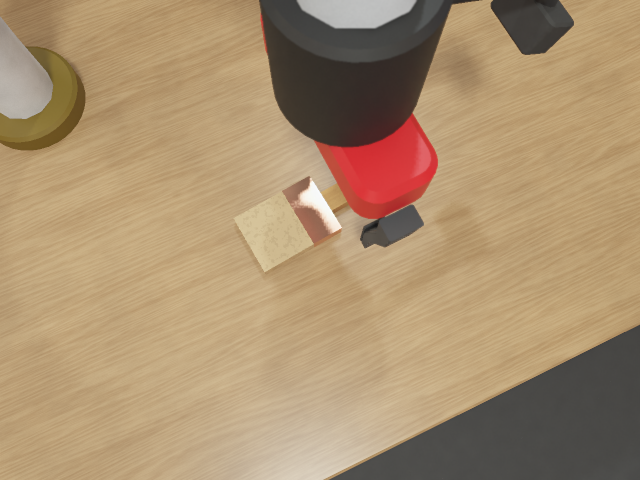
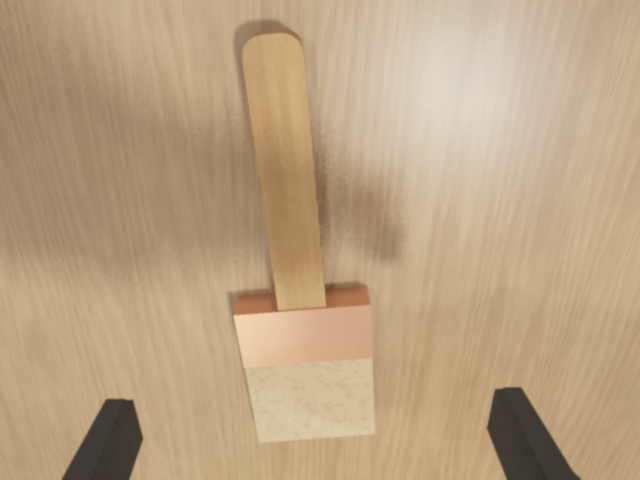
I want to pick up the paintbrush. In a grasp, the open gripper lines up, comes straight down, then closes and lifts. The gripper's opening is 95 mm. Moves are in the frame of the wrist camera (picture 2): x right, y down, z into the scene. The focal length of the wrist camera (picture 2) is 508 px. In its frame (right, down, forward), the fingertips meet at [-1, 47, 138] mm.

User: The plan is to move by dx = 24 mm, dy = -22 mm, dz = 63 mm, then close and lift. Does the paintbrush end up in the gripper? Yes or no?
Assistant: No

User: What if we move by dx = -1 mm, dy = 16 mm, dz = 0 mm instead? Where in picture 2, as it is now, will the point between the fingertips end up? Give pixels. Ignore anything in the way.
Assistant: [311, 470]

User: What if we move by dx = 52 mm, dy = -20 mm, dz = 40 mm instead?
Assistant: [465, 316]
